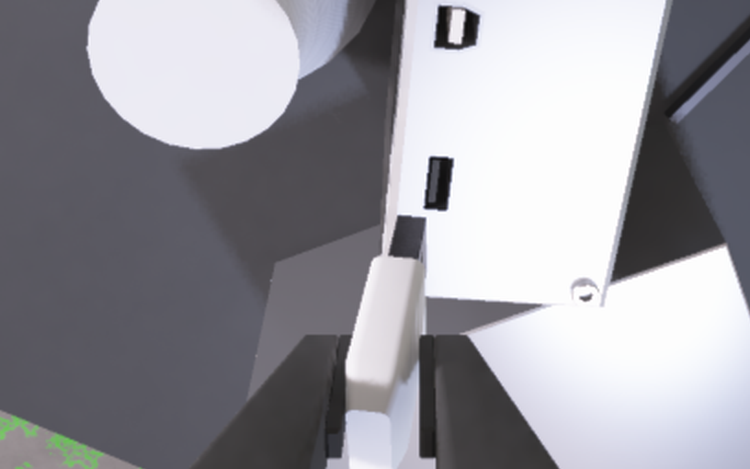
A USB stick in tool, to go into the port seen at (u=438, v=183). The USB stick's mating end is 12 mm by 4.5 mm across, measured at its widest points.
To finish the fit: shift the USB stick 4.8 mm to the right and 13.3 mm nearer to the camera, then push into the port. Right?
Not yet. That move goes the wrong way. Tilt the USB stick's tail end 9° to the right and 8° nearer to the camera, pivoting on its tip. Roll it 5° clockwise, as seen from its tail end. Shift the USB stick 4.8 mm to the right and 13.3 mm further from the camera. Then push it straight in.

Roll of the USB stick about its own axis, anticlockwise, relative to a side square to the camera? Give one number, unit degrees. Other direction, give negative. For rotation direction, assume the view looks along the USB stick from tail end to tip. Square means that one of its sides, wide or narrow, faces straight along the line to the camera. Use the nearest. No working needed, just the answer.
9
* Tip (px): [412, 243]
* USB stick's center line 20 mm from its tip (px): [390, 346]
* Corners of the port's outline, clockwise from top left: [428, 155], [455, 157], [448, 211], [422, 210]
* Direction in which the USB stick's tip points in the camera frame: [0.13, -0.55, 0.82]
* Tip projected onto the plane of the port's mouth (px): [411, 125]
